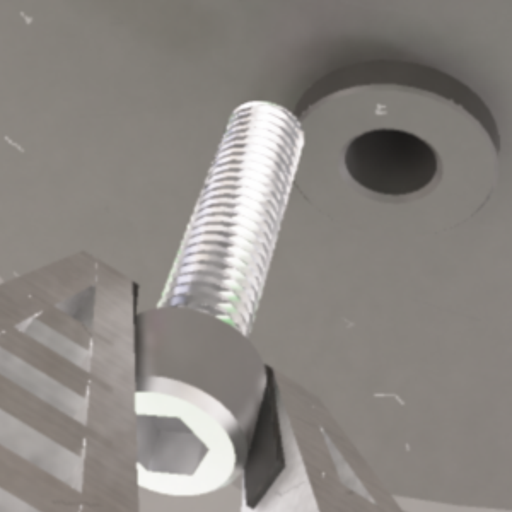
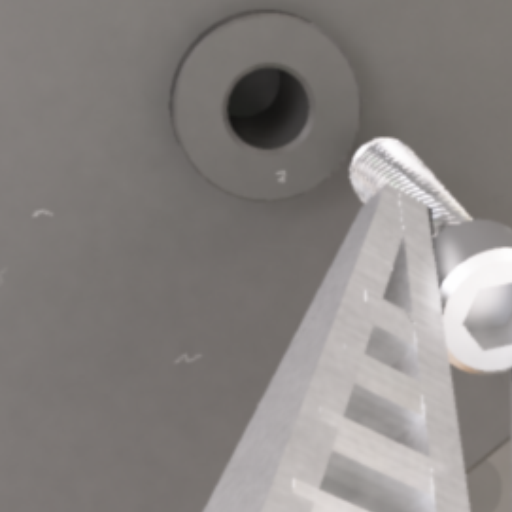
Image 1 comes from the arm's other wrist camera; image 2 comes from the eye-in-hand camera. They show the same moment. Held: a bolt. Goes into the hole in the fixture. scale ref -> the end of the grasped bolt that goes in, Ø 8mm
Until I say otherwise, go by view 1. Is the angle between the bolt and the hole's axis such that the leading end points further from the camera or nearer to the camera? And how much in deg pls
further, 6.9 deg

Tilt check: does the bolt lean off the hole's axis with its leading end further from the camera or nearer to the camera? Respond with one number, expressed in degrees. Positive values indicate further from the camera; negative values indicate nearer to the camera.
6.9
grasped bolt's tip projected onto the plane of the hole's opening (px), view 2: (374, 162)
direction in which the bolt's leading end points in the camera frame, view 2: [-0.27, -0.36, 0.89]
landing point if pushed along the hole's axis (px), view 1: (271, 107)
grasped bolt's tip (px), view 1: (265, 131)

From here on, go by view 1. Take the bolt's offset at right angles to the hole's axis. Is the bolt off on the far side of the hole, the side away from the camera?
No

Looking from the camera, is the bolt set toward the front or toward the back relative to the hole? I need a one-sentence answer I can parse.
It is set toward the front.
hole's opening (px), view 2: (269, 109)
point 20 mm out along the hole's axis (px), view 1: (373, 319)

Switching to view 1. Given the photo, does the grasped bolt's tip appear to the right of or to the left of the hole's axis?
left

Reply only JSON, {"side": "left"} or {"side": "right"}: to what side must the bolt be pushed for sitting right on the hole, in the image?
{"side": "right"}
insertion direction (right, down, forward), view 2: [-0.24, -0.24, 0.94]
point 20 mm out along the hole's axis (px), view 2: (299, 143)

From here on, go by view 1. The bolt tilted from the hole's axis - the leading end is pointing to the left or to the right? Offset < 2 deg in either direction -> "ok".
right

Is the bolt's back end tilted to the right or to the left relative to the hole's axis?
left
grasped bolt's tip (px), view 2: (381, 169)
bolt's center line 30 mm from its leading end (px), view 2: (464, 272)
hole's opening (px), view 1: (390, 166)
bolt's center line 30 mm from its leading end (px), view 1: (195, 347)

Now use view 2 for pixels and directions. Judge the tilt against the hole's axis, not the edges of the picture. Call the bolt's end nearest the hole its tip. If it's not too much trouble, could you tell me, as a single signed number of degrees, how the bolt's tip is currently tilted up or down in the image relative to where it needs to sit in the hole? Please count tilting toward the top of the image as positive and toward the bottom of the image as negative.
+7.1°

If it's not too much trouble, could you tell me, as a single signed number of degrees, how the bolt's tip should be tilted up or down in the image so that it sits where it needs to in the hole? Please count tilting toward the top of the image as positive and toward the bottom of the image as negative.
-7.1°
